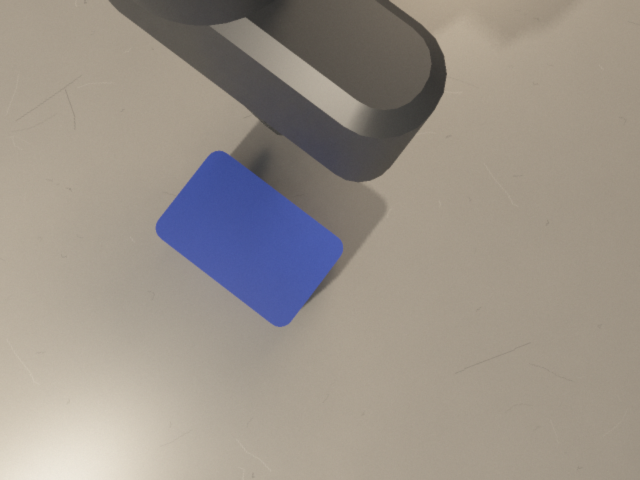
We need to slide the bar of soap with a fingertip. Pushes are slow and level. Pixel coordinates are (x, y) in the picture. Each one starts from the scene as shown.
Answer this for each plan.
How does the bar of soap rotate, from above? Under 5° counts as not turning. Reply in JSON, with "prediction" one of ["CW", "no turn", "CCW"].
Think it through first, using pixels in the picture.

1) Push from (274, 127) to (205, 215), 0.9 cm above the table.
Center of mass: (253, 239)
Looking along the push, its line passes 2.7 cm right of the center of mass.
Pushing on the right turns it counterclockwise.
Answer: {"prediction": "CCW"}

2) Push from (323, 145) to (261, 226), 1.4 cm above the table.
Center of mass: (253, 239)
The line of the push goes through the center of mass.
That leaves almost no lever to turn it.
Answer: {"prediction": "no turn"}

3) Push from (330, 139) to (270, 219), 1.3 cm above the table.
Center of mass: (253, 239)
Looking along the push, its line passes 0.1 cm left of the center of mass.
That leaves almost no lever to turn it.
Answer: {"prediction": "no turn"}

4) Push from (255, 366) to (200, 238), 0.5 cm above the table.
Center of mass: (253, 239)
Looking along the push, its line passes 2.6 cm left of the center of mass.
Pushing on the left turns it clockwise.
Answer: {"prediction": "CW"}

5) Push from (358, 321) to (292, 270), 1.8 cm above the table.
Center of mass: (253, 239)
The line of the push goes through the center of mass.
That leaves almost no lever to turn it.
Answer: {"prediction": "no turn"}

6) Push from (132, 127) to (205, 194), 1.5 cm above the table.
Center of mass: (253, 239)
The line of the push goes through the center of mass.
That leaves almost no lever to turn it.
Answer: {"prediction": "no turn"}

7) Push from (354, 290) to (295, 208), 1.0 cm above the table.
Center of mass: (253, 239)
Looking along the push, its line passes 2.7 cm right of the center of mass.
Pushing on the right turns it counterclockwise.
Answer: {"prediction": "CCW"}

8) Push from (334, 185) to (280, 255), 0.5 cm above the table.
Center of mass: (253, 239)
Looking along the push, its line passes 1.5 cm left of the center of mass.
Pushing on the left turns it clockwise.
Answer: {"prediction": "CW"}
